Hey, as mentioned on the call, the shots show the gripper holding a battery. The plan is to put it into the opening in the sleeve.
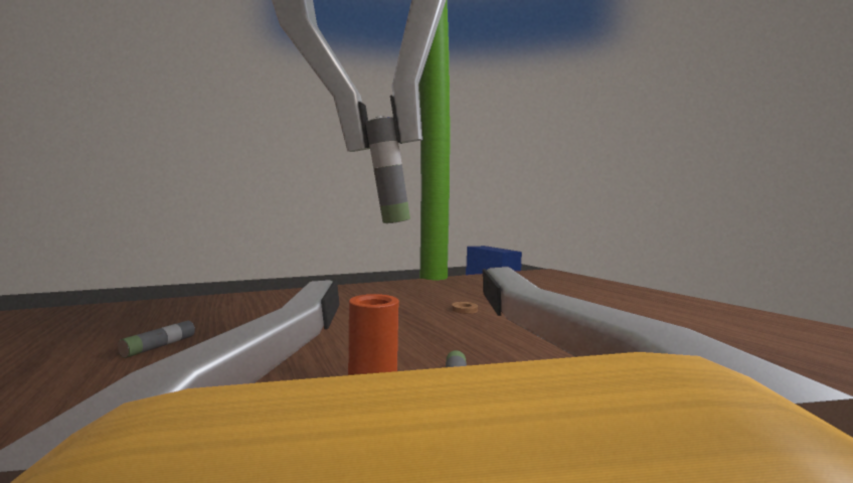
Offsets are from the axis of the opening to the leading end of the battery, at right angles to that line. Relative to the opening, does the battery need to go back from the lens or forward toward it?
Back from the lens, 9.2 mm.
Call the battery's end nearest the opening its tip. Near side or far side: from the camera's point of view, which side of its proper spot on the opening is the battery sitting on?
Near side
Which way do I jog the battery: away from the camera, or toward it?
away
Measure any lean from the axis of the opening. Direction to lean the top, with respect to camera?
Away from the camera.
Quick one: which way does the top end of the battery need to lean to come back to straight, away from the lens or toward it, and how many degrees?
Away from the lens, 4°
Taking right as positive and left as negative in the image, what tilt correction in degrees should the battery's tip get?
-11°
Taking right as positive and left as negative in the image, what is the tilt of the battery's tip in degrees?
11°
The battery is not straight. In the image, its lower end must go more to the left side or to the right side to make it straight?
left
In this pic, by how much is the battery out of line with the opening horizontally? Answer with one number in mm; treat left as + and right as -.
-11.0 mm
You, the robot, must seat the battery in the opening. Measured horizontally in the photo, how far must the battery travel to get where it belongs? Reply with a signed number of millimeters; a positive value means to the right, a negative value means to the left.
-11.0 mm
